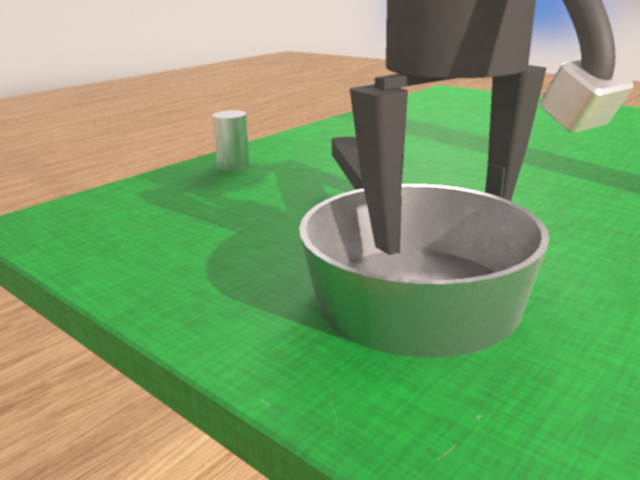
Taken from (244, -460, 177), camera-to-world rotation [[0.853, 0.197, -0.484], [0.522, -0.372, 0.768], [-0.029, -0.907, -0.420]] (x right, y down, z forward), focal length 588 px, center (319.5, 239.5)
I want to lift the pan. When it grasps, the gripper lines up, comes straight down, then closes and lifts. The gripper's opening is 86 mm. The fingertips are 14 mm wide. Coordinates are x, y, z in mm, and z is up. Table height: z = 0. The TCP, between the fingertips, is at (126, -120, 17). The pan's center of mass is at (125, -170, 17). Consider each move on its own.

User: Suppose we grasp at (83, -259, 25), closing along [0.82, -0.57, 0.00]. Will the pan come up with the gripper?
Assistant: No

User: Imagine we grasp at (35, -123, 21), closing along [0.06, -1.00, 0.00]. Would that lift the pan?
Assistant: No
